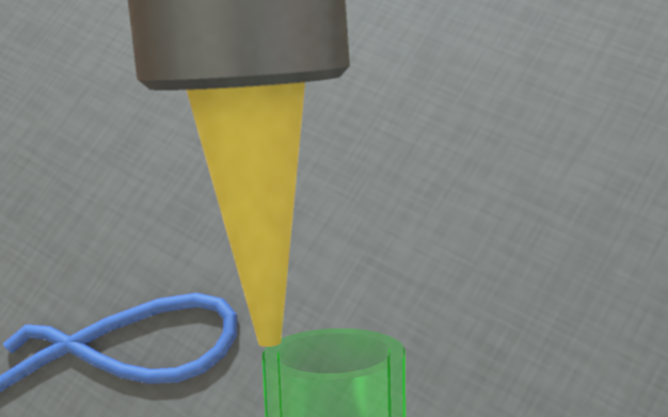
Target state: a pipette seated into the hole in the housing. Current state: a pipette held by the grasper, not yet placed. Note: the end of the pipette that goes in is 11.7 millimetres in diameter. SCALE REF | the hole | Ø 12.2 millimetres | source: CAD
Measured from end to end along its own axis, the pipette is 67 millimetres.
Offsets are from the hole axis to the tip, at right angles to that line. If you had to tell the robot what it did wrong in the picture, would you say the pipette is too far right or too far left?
I'd say it's too far left.
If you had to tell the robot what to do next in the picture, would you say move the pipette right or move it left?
I'd say move it right.
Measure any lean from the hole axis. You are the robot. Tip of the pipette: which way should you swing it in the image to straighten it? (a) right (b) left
b
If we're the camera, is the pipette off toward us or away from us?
toward us
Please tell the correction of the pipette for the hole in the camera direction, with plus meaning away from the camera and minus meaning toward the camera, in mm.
+2 mm
